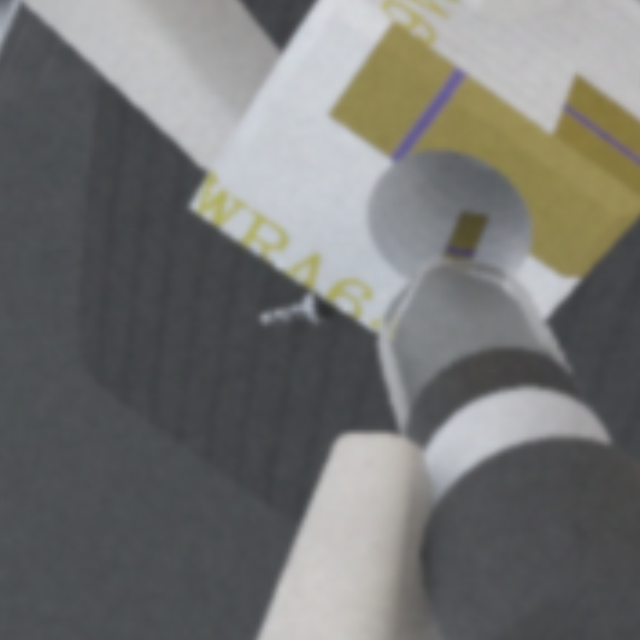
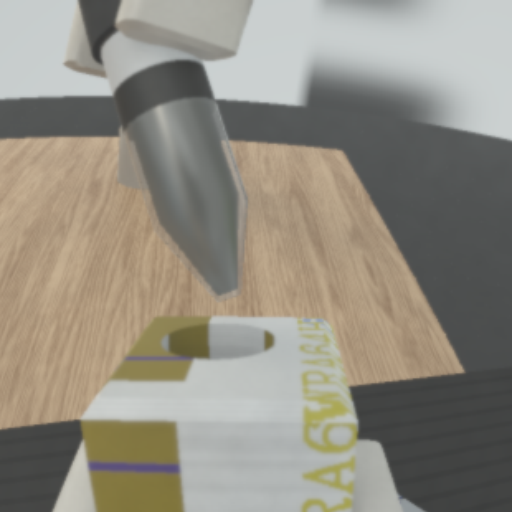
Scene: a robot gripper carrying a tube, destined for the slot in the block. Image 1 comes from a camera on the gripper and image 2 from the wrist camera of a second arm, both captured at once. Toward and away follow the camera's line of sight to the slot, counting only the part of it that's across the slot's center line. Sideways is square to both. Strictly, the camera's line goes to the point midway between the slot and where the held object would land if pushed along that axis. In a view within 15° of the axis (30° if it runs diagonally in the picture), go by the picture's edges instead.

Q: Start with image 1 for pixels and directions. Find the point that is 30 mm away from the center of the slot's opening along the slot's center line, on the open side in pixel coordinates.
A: (350, 464)

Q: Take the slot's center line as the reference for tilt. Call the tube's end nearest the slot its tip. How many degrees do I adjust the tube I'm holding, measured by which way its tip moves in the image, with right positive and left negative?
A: 18°

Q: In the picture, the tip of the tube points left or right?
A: left

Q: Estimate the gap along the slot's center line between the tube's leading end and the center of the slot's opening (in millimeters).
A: 5.1

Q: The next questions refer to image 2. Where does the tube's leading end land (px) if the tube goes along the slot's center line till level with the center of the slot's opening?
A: (229, 337)

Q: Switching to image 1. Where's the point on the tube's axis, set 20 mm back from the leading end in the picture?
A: (483, 396)

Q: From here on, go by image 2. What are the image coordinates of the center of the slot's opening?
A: (218, 339)

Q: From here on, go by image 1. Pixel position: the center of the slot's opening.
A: (448, 225)

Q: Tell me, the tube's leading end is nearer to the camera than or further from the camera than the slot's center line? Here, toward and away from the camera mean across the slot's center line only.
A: further

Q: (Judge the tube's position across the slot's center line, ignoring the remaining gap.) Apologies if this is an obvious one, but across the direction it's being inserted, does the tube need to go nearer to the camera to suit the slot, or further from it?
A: nearer

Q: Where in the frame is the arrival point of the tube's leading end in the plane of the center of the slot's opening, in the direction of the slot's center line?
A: (450, 242)

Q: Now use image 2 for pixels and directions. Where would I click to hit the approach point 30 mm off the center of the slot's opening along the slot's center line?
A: (221, 95)

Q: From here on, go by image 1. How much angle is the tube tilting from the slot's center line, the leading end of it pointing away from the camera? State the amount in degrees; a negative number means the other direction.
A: 18

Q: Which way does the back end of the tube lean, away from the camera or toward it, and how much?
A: Toward the camera, 18 degrees.

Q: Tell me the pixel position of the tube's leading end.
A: (436, 275)

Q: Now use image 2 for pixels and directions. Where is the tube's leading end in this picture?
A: (229, 298)

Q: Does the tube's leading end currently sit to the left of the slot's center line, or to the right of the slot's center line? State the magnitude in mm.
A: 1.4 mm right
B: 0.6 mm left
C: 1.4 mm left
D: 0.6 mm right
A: A
